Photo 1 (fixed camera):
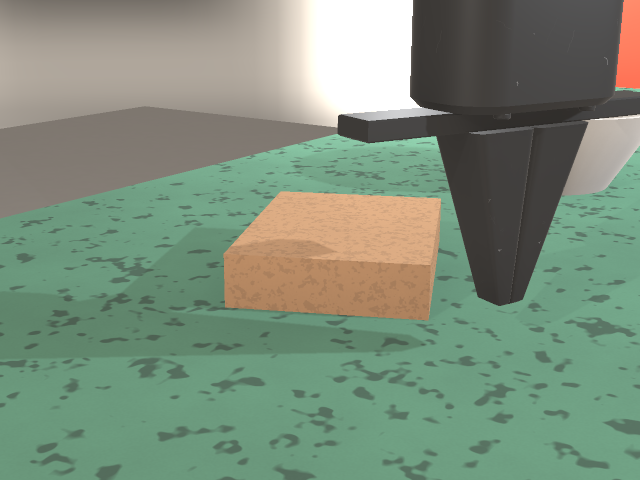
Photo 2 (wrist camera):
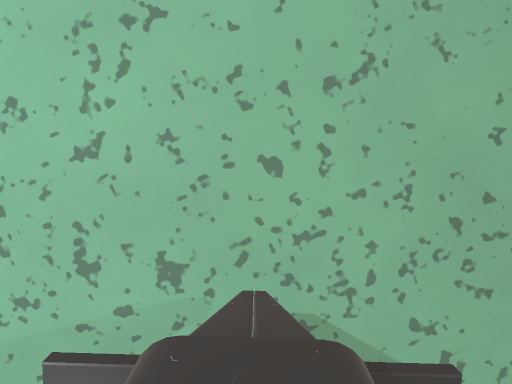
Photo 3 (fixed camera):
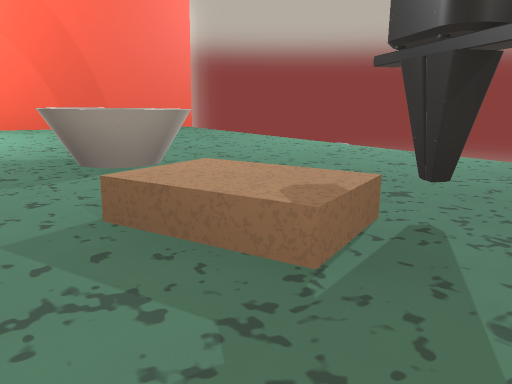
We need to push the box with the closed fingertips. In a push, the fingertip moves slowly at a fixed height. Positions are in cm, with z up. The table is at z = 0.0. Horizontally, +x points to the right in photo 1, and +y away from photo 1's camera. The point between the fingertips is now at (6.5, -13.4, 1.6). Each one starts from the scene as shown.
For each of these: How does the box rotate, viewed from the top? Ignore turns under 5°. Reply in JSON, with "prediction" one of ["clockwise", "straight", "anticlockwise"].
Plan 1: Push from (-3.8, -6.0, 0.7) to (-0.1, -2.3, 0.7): {"prediction": "clockwise"}
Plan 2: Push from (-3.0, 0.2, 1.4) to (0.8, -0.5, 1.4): {"prediction": "clockwise"}
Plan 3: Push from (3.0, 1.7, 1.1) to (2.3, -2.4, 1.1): {"prediction": "straight"}
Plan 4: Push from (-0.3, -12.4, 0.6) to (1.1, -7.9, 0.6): {"prediction": "straight"}
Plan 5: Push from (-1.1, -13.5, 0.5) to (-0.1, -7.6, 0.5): {"prediction": "clockwise"}
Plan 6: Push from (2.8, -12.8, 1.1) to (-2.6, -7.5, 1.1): {"prediction": "clockwise"}
